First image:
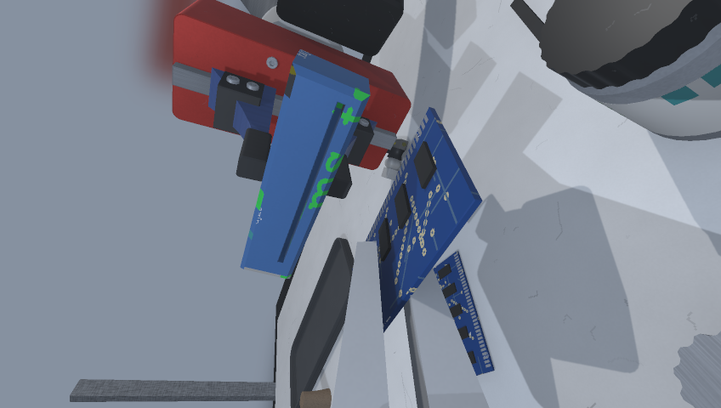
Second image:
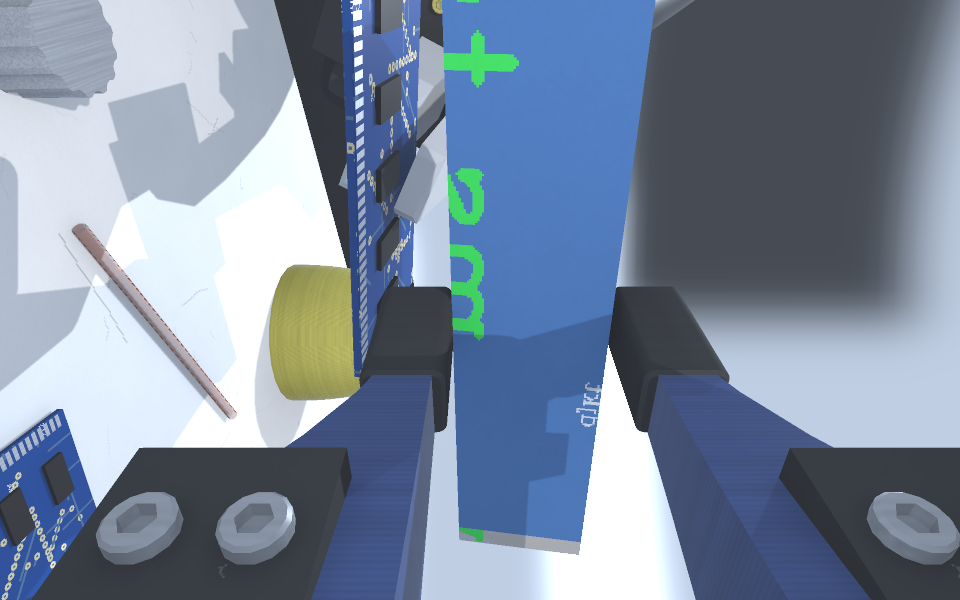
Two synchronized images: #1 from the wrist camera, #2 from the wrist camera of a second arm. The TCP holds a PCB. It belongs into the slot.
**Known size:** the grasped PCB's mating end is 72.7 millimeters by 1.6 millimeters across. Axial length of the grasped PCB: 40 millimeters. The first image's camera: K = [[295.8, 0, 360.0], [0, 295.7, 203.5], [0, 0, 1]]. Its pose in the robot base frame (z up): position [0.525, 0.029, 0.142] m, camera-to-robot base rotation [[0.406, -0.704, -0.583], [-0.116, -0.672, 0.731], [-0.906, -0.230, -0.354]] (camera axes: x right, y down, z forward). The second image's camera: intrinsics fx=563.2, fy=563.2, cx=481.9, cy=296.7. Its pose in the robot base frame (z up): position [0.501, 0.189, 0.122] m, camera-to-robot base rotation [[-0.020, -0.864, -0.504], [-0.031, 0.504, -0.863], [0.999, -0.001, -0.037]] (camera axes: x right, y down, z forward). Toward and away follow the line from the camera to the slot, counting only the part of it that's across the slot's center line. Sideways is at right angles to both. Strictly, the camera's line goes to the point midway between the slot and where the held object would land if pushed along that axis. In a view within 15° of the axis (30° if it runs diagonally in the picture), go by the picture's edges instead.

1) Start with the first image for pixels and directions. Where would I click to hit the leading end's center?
(384, 204)
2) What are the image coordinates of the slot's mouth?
(304, 200)
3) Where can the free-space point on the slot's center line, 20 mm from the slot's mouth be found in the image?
(295, 243)
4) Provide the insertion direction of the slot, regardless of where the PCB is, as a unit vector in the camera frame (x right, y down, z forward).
[-0.01, -0.64, 0.77]
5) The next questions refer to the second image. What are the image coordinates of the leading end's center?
(352, 204)
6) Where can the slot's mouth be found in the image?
(510, 269)
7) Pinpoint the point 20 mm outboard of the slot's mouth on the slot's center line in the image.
(520, 222)
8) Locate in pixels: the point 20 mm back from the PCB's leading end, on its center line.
(387, 167)
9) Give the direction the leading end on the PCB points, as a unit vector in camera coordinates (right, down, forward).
[-0.14, 0.50, -0.85]
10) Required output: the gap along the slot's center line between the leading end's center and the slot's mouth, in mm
1.2
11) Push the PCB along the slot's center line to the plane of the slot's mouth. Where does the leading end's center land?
(349, 206)
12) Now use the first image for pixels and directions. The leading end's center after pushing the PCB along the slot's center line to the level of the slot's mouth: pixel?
(384, 202)
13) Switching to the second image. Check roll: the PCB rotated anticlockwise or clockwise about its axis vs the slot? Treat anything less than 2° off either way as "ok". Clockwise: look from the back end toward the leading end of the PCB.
Anticlockwise
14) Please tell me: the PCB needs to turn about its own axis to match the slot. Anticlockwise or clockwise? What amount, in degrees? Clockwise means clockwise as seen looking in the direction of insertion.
5.2° clockwise
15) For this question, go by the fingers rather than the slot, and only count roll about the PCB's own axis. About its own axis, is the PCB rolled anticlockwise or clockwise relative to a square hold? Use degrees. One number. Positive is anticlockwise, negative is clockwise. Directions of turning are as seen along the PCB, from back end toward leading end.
-20.6
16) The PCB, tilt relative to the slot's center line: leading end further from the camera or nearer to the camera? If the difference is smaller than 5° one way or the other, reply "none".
none
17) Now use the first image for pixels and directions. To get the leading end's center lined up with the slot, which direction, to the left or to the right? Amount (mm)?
27.8 mm left
